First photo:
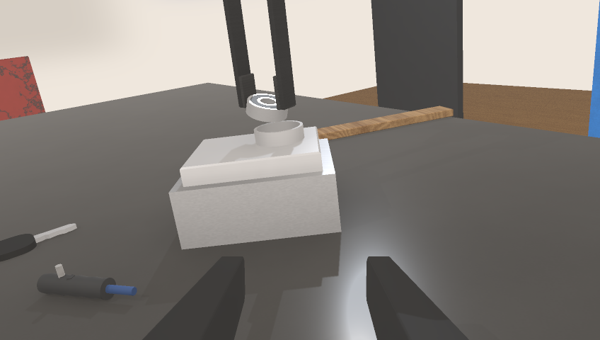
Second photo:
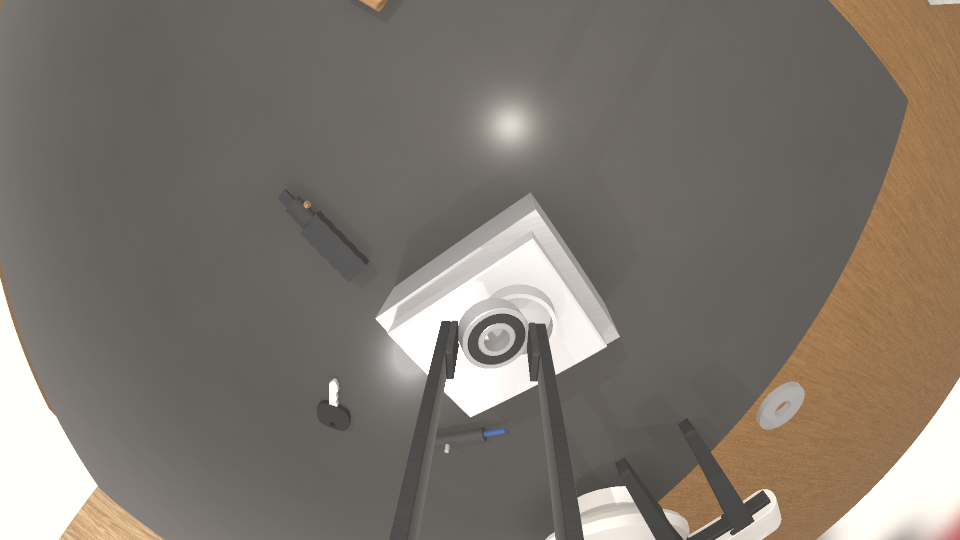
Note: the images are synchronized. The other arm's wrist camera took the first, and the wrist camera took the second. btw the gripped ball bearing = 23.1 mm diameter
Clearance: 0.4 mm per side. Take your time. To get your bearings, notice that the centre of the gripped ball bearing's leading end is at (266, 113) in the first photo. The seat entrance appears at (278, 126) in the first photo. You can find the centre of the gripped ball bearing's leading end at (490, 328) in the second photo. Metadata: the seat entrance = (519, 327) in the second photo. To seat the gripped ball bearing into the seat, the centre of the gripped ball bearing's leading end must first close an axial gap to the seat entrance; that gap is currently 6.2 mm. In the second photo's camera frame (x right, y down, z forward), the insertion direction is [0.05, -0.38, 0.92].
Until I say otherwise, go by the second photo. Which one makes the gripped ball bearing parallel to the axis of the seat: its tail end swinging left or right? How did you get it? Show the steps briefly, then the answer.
Leading end at (490, 328)
10 mm back along its center line: (499, 344)
If it were straight, that would be at (489, 345)
The difference has a component of 10.4 px right
At about 3.18 px/mm, that's 10.4 / 3.18 = 3.3 mm
Its tail end leans asin(3.3 / 10) = 19° that way, so its leading end points left
Answer: Left
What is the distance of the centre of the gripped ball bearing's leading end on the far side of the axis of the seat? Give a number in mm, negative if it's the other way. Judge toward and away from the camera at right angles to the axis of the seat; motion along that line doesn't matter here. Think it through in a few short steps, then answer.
The second photo: leading end at (490, 328), seat at (519, 327)
The first photo: leading end at (266, 113), seat at (278, 126)
Let g be the gap along the axis, d the offset away from the second photo's camera, and s the offset to the right in the second photo
s ≈ -9.9 mm
In the second photo it looks -0.1 mm out along the axis: 0.53 g + 0.85 d + 0.06 s = -0.1
In the first photo it looks 8.0 mm out along the axis: 0.98 g - 0.17 d - 0.14 s = 8.0
Solving: g = 6.2 mm, d = -3.3 mm
Answer: -3.3
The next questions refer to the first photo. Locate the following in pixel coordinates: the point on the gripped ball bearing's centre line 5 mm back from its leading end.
(267, 105)
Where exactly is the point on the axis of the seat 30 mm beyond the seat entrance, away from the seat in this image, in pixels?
(270, 70)
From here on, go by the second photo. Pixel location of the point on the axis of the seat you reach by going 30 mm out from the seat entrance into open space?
(521, 382)
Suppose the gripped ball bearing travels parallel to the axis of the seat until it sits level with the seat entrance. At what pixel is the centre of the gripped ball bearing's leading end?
(491, 319)
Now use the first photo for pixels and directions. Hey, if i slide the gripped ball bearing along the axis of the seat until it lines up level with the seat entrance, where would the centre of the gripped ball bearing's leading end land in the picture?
(268, 124)
